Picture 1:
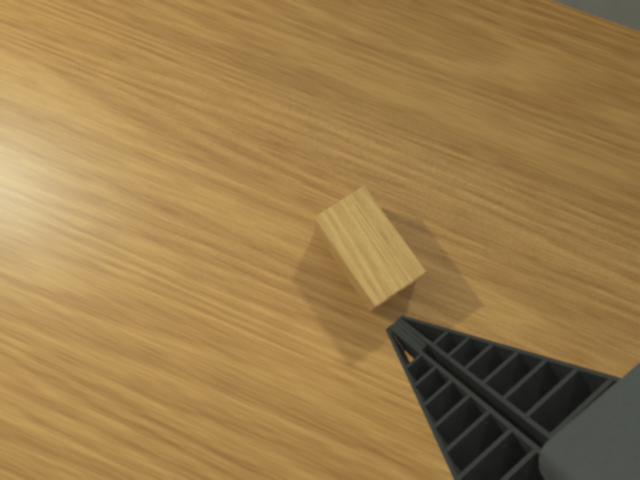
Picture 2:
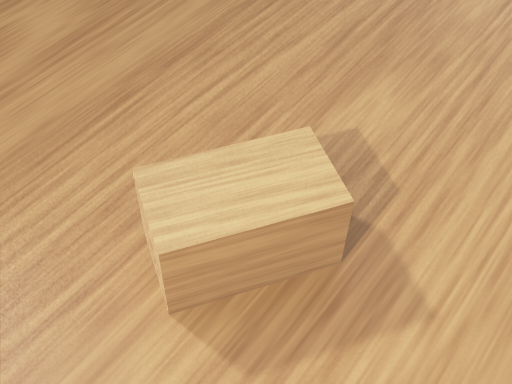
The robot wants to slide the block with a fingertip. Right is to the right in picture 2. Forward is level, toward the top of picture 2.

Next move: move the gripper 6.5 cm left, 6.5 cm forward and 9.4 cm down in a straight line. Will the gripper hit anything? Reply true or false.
false
